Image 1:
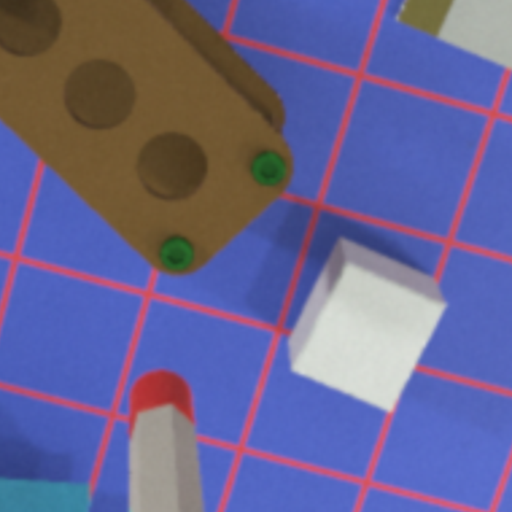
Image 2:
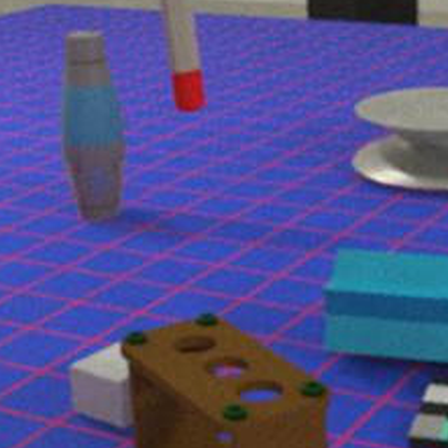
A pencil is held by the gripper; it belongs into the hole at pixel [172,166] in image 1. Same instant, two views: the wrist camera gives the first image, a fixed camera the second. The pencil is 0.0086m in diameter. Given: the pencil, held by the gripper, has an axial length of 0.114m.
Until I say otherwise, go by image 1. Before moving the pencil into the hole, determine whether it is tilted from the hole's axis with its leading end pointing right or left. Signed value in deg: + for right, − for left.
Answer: -4
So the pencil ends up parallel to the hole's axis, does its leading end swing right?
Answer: yes
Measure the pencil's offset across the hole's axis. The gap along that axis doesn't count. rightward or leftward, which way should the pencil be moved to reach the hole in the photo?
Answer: leftward
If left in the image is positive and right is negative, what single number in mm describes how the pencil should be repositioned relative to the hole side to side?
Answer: +3.7 mm
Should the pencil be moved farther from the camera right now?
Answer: No
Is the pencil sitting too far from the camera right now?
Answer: Yes
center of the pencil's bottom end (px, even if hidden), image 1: (160, 396)
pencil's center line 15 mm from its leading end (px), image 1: (163, 447)
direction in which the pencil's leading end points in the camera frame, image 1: [-0.09, -0.21, 0.97]
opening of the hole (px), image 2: (194, 344)
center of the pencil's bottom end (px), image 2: (190, 109)
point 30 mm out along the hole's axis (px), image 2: (188, 247)
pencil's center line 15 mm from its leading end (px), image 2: (183, 57)
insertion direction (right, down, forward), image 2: [0.02, 0.94, 0.35]
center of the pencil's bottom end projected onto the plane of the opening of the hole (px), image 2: (203, 324)
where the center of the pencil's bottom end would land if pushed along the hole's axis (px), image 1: (180, 241)
